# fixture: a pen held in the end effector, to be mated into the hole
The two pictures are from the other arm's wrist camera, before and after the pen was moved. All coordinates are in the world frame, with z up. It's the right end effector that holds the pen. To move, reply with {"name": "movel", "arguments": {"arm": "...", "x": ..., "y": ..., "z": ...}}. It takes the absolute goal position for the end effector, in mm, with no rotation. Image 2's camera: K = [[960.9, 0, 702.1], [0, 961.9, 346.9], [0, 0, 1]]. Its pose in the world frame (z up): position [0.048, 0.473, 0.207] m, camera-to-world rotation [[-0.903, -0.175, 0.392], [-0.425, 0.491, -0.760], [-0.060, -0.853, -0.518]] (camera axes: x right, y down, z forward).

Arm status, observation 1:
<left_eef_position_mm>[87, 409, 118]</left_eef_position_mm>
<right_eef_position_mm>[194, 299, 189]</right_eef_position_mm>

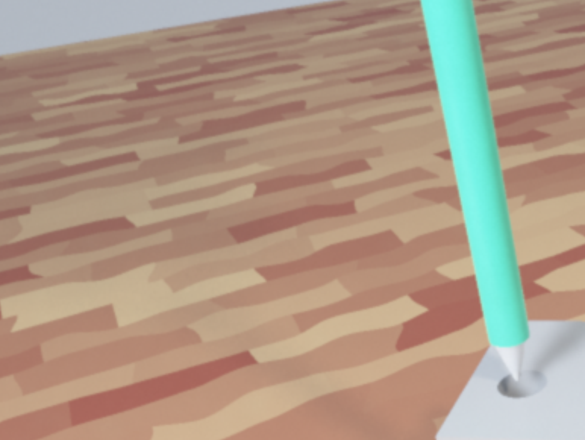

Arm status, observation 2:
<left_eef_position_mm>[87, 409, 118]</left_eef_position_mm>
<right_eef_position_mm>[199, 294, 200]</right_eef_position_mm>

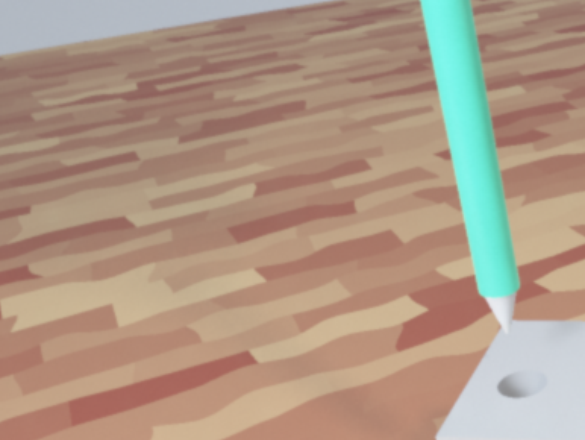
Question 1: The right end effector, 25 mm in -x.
{"name": "movel", "arguments": {"arm": "right", "x": 174, "y": 294, "z": 200}}
